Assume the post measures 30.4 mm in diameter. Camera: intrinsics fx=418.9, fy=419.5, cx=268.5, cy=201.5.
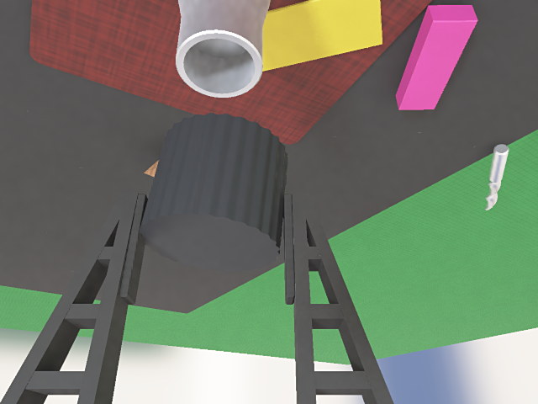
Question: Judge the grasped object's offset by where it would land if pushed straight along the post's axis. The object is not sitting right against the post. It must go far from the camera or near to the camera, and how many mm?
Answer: Far from the camera, by 2.6 mm.
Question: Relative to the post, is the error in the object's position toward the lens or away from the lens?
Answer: Toward the lens
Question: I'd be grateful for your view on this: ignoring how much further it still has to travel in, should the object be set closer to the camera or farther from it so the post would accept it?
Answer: farther
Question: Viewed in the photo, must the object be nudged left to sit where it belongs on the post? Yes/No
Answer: Yes
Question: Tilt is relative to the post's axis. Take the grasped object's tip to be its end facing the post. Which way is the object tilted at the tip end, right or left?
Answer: Right
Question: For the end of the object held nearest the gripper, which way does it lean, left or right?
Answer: left
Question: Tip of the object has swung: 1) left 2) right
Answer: 2
